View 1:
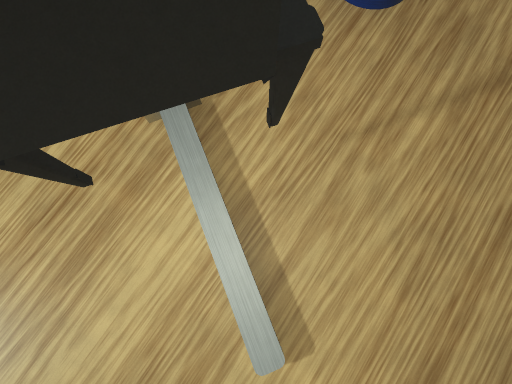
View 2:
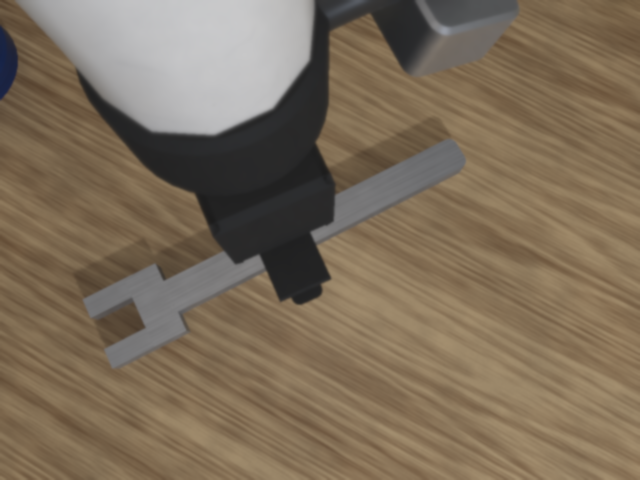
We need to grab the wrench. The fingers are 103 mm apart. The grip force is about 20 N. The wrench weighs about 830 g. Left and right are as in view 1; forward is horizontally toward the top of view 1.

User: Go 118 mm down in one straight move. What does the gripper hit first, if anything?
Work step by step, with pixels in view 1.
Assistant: Path of the gripper's tip: [182, 152] to [212, 197]
Height above the table: 95 mm to -23 mm
After 96 mm, a finger hits the table at [152, 213].
Answer: The table
